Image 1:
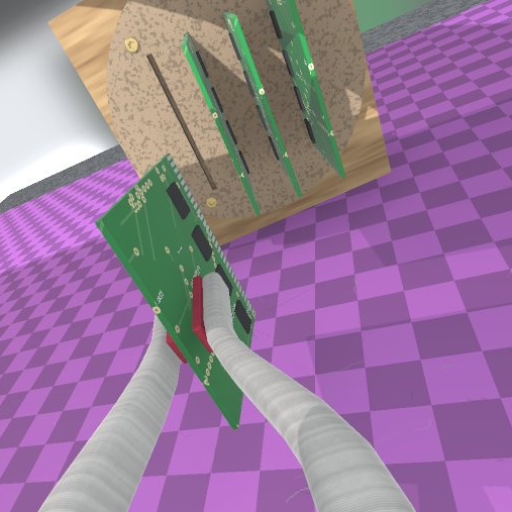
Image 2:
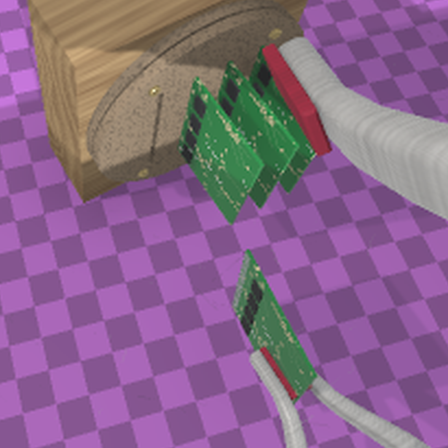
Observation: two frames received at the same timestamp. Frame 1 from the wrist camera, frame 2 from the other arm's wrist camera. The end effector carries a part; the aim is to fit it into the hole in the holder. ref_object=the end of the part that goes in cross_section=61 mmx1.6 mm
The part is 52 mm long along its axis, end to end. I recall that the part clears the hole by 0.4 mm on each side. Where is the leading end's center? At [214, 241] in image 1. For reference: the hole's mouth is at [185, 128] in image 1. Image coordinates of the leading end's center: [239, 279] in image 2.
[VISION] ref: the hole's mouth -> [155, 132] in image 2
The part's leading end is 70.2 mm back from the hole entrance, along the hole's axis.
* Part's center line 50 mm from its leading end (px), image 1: [177, 335]
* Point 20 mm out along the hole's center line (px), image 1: [184, 140]
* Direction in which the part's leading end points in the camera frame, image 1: [0.16, -0.53, 0.83]
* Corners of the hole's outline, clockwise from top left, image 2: [159, 95], [164, 92], [152, 162], [148, 164]
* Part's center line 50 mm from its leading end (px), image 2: [297, 392]
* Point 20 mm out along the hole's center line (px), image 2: [179, 167]
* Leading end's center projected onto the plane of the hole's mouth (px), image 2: [154, 153]
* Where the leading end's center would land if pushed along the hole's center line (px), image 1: [208, 169]

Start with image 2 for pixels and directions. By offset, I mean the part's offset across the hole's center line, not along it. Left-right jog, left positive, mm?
-5.6 mm

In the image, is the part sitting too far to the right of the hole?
No

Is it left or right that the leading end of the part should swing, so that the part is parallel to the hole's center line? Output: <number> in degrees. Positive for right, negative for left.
-6.5

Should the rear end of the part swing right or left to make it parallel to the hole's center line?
Right

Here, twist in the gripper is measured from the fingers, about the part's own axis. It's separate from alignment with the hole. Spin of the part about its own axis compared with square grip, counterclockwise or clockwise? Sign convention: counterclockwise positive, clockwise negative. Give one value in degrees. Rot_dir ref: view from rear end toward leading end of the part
-1.3

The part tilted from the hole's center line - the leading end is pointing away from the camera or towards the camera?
Away

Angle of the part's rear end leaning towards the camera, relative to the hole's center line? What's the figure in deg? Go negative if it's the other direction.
10.1

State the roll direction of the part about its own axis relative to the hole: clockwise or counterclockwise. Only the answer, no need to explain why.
Counterclockwise

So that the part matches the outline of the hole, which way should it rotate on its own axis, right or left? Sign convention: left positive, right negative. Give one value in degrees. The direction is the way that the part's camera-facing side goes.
-2.5

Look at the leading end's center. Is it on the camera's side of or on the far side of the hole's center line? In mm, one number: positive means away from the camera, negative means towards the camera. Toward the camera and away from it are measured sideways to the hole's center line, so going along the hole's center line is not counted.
20.1

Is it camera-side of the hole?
No.
